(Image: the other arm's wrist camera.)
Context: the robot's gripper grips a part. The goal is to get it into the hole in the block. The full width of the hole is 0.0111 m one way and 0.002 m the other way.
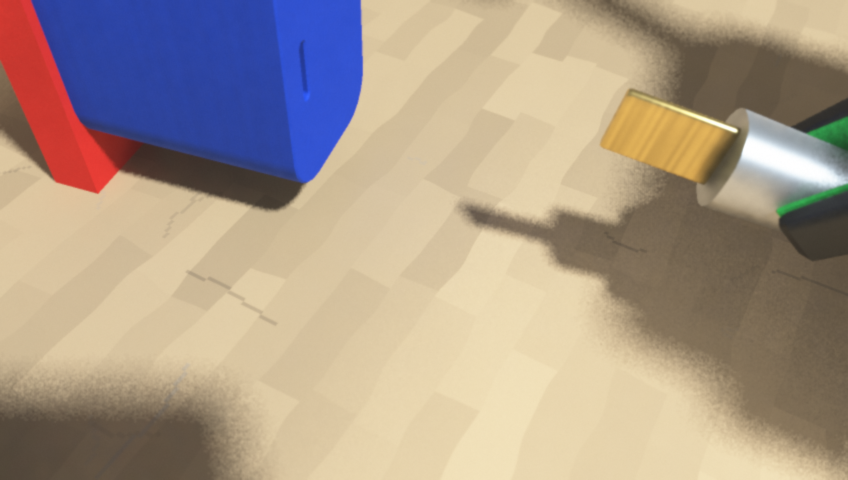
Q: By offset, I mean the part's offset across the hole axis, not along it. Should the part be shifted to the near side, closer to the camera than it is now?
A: No
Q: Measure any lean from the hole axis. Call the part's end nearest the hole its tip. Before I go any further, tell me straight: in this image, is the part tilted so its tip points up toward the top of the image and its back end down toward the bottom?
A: Yes
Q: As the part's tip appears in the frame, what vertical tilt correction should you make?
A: Tip tilted down
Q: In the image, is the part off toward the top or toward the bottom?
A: Top
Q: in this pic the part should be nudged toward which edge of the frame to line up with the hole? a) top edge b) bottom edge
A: b
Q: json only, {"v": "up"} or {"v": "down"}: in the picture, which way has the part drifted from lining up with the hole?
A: {"v": "up"}
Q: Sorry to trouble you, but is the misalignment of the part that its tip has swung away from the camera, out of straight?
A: No
